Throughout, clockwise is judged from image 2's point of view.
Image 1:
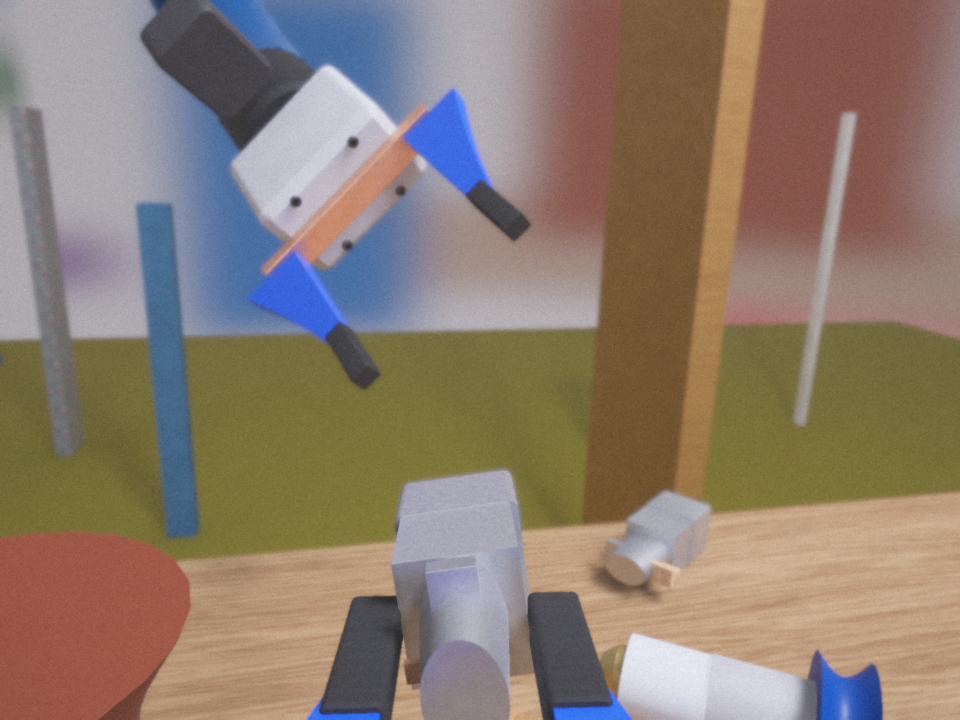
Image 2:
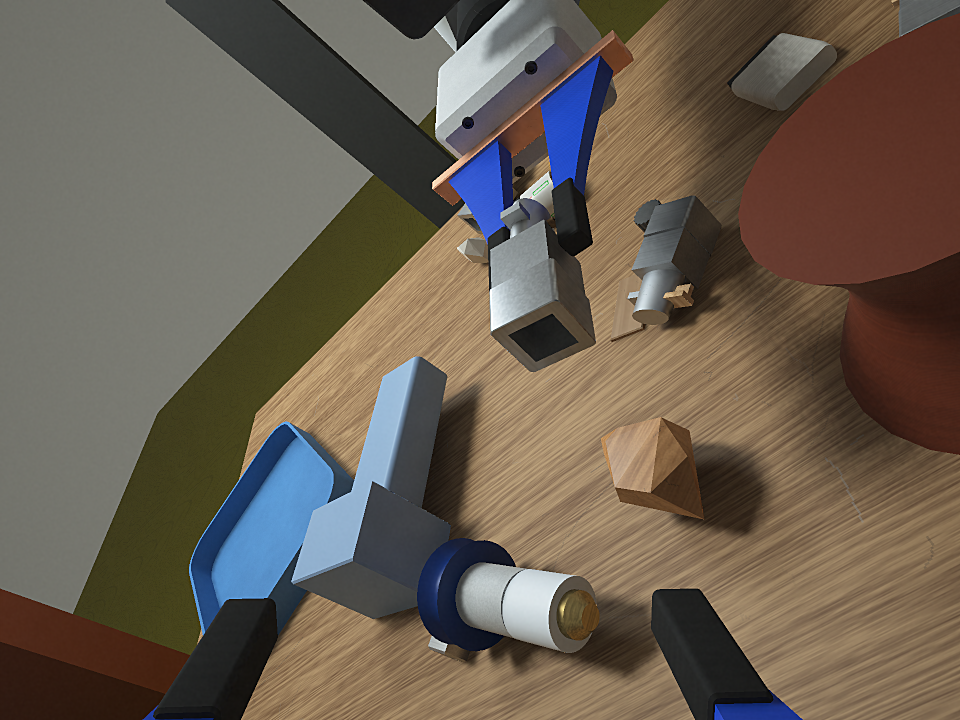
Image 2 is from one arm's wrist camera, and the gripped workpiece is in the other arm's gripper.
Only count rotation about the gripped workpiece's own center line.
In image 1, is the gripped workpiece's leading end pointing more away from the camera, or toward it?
away
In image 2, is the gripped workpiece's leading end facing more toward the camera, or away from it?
toward
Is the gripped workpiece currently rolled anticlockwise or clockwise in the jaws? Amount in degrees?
7° clockwise
